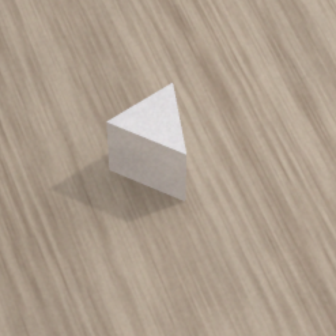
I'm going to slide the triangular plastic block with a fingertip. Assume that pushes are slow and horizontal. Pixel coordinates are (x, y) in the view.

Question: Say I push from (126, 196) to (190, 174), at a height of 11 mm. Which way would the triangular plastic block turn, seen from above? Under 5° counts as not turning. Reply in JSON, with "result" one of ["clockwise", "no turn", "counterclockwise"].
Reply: {"result": "counterclockwise"}

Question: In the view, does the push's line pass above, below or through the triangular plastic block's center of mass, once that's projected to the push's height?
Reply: Below it

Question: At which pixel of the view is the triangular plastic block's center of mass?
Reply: (155, 143)

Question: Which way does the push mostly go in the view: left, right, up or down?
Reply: right
